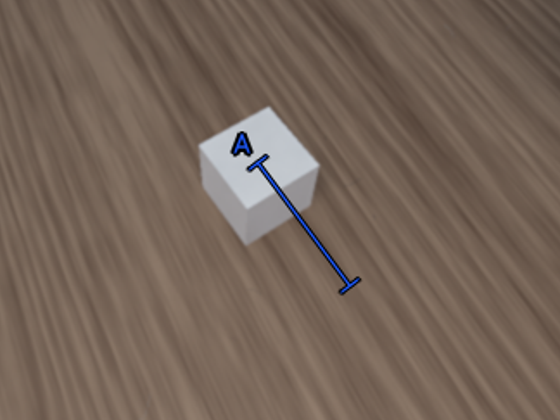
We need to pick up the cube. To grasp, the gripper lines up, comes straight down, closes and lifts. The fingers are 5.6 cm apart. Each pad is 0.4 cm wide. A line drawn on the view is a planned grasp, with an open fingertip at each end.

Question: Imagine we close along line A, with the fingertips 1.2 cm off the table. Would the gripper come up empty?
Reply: Yes.
